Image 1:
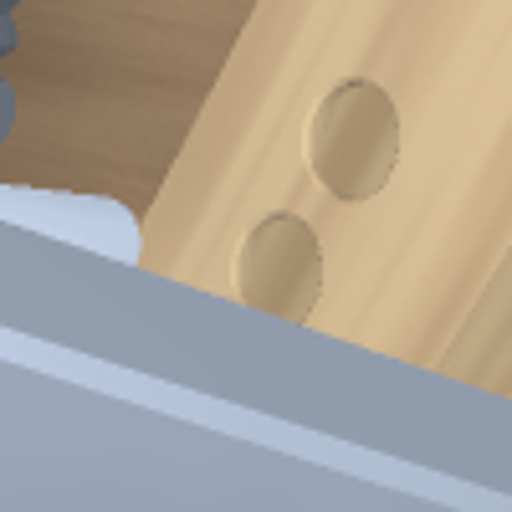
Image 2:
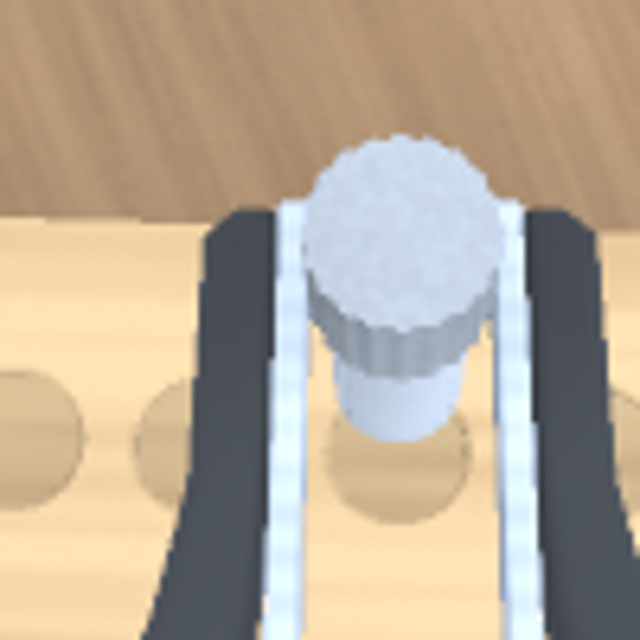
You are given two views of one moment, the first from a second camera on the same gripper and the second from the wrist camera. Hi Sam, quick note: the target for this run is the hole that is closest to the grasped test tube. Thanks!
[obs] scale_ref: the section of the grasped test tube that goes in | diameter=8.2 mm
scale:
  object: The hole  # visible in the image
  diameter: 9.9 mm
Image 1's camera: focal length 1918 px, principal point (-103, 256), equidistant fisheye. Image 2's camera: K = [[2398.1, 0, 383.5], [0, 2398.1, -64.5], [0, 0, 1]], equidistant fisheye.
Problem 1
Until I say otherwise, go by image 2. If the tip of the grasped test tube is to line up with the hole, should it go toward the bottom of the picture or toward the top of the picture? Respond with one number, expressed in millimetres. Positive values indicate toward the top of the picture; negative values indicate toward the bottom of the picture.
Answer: -3
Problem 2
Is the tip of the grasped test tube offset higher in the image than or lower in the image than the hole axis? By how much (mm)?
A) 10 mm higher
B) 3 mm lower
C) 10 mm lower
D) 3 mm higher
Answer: D
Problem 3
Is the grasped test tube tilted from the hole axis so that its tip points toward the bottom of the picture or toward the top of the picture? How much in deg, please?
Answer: Down, 6 degrees
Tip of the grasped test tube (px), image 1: (111, 248)
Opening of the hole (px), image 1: (275, 271)
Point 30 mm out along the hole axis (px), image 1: (17, 265)
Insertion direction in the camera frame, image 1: [0.80, 0.02, 0.61]
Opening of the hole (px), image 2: (397, 451)
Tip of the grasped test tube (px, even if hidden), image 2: (397, 384)
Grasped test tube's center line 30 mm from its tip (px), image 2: (400, 268)
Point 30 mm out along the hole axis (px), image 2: (399, 411)
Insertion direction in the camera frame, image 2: [0.00, 0.29, 0.96]
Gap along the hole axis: 18 mm
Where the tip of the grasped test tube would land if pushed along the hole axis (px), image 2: (396, 410)
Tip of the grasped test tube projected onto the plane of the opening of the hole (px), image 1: (255, 252)
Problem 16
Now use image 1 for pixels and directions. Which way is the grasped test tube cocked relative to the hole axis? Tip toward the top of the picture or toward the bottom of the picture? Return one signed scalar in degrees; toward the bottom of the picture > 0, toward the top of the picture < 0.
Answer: 3
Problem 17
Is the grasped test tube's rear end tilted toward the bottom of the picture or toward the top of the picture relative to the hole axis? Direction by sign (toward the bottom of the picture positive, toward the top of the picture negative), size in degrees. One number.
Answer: -3
